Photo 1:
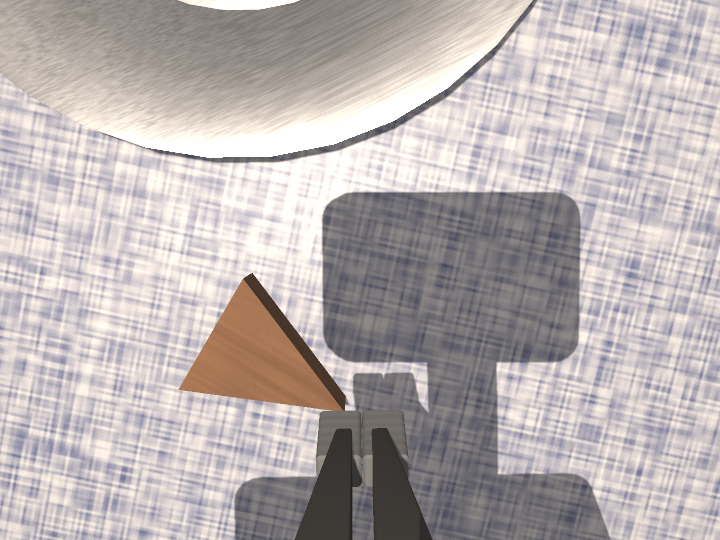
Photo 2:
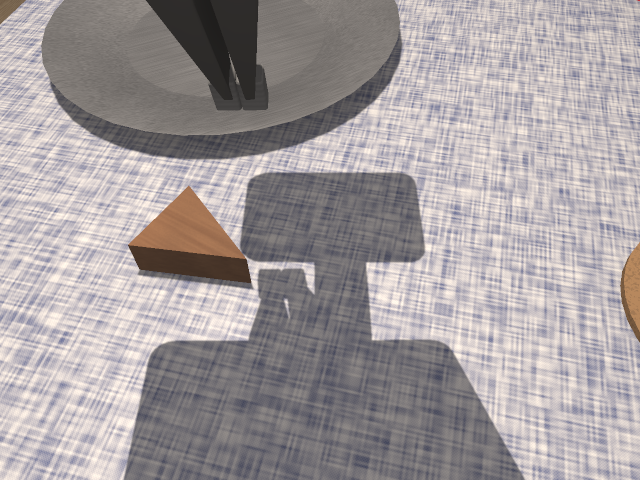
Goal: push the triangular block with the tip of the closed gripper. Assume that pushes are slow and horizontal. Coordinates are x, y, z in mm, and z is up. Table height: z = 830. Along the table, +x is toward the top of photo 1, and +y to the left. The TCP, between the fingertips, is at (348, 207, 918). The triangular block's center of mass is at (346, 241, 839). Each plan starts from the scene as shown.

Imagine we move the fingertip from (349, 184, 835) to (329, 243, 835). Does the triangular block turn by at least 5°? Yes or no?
Yes

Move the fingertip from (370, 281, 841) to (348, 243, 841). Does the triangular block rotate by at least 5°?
No.

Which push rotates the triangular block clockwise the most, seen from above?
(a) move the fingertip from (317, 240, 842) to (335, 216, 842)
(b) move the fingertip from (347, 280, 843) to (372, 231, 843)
(b)

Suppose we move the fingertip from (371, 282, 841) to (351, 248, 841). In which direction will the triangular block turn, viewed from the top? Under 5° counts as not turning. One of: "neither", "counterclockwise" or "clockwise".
neither

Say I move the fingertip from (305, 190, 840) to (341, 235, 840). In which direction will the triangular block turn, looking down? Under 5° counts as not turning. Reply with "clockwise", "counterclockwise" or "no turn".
counterclockwise
